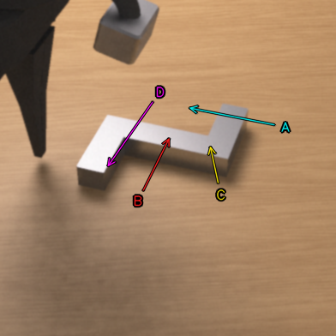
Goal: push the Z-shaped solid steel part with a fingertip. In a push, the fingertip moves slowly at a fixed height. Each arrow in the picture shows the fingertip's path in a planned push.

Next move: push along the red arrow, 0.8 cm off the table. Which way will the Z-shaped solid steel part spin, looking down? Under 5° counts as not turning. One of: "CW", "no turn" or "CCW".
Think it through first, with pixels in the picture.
The push goes from (143, 190) to (168, 138).
In the picture, it goes mostly up.
The center of mass is at (165, 145).
The push's line passes through the center of mass.
Pushing up, through the center of mass, slides it with almost no turn.
Answer: no turn
